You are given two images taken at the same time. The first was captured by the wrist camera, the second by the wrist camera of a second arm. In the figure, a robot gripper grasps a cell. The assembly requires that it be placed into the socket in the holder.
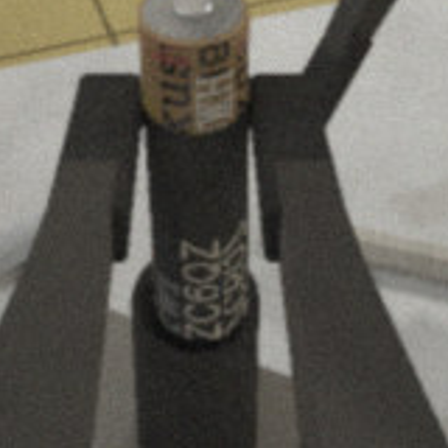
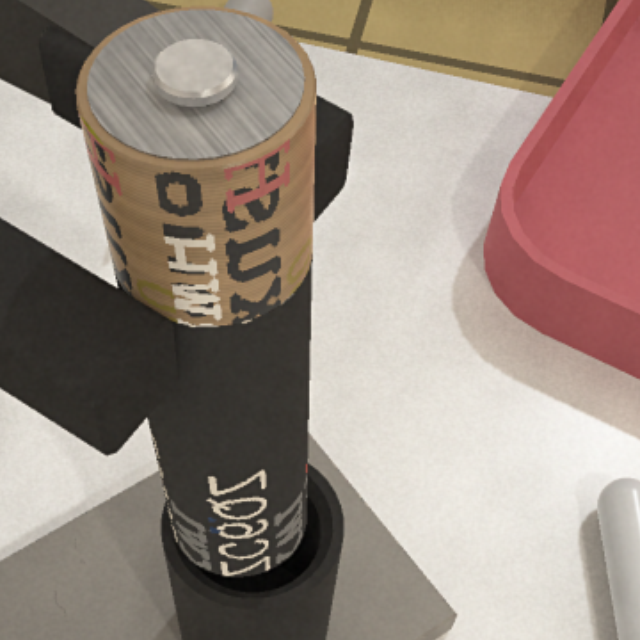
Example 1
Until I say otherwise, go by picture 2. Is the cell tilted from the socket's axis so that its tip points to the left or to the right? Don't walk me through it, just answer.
Right

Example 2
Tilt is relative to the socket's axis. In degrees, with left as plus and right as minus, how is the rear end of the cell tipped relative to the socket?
+2°

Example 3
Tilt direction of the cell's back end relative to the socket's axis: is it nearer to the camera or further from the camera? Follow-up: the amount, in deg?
2° further

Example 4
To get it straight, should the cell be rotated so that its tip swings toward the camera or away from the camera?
Away from the camera

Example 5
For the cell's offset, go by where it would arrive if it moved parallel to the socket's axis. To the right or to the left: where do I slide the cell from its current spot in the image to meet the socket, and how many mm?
To the right, 1.8 mm
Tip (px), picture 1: (201, 294)
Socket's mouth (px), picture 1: (195, 297)
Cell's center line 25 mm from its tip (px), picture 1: (198, 196)
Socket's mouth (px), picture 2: (252, 524)
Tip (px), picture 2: (239, 518)
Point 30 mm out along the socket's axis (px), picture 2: (250, 397)
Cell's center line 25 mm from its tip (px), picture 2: (228, 405)
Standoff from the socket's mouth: 2.6 mm
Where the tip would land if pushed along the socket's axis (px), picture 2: (239, 526)
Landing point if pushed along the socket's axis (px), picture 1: (201, 304)
